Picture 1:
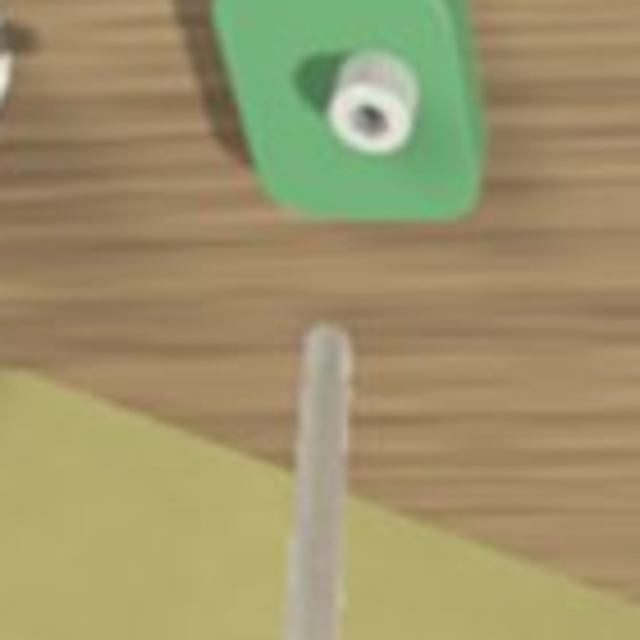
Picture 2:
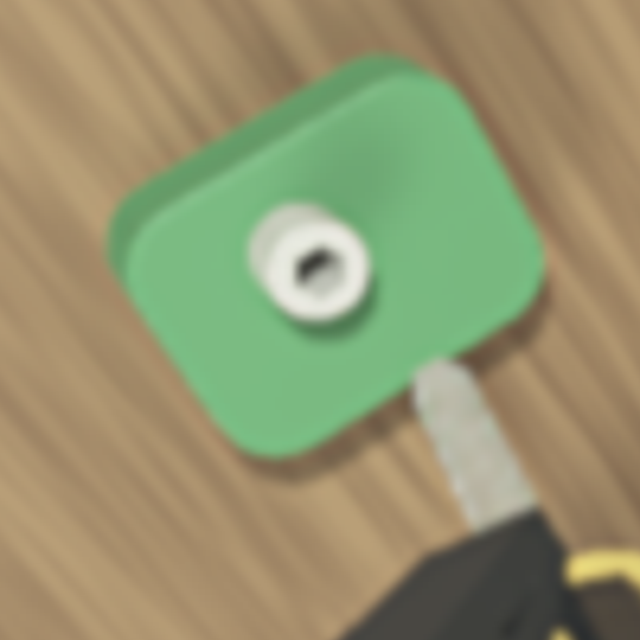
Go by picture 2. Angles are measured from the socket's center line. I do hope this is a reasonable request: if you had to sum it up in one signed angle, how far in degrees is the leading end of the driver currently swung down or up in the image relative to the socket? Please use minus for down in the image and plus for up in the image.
-7°

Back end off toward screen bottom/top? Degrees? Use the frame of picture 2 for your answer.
Toward screen top, 7°

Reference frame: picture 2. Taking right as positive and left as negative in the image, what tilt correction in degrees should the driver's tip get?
-12°

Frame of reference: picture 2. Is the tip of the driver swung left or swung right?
It's swung right.

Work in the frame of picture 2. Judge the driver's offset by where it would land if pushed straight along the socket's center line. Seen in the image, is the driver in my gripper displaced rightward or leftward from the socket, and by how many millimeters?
Leftward, 2.0 mm

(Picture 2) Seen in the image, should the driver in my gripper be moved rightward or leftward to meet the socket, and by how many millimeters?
Rightward, 2.0 mm

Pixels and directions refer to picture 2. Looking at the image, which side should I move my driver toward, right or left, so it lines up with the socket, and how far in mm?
Right, 2.0 mm

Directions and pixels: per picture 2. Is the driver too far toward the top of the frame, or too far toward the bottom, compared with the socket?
Too far toward the top
